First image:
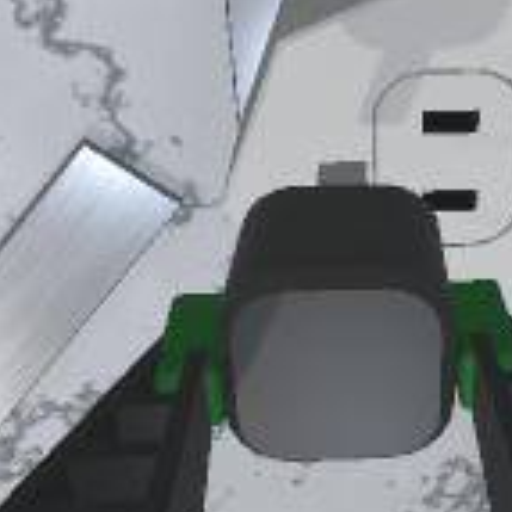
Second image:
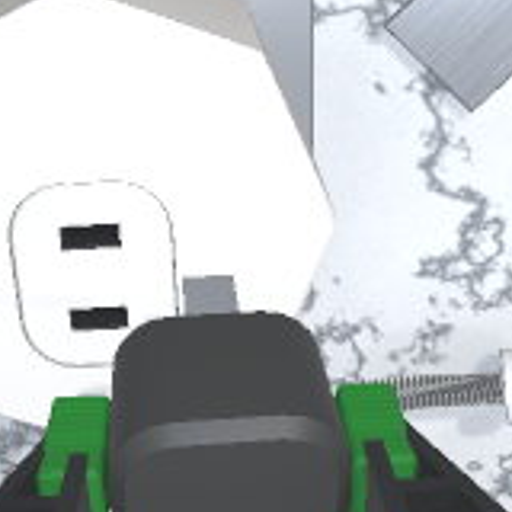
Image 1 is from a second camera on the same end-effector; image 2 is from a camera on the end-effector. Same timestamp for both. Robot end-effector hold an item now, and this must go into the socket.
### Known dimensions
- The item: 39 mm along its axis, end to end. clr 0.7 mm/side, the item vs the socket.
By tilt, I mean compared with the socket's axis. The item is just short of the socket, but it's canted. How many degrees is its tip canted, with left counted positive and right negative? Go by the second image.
+1.6°
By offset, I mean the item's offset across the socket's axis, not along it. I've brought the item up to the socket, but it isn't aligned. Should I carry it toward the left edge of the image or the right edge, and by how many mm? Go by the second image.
The left edge, 16 mm
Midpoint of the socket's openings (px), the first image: (450, 162)
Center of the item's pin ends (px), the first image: (345, 210)
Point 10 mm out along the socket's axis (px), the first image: (458, 190)
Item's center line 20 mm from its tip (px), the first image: (342, 283)
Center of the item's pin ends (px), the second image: (209, 324)
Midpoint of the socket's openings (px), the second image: (94, 278)
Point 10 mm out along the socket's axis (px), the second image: (88, 311)
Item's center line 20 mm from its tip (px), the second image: (220, 413)
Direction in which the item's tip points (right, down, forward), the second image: [-0.16, -0.48, 0.86]
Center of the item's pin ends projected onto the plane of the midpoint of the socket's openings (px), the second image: (206, 273)
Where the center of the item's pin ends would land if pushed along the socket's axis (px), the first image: (343, 165)
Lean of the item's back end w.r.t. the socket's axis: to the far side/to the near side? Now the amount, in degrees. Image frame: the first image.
1.4° to the near side
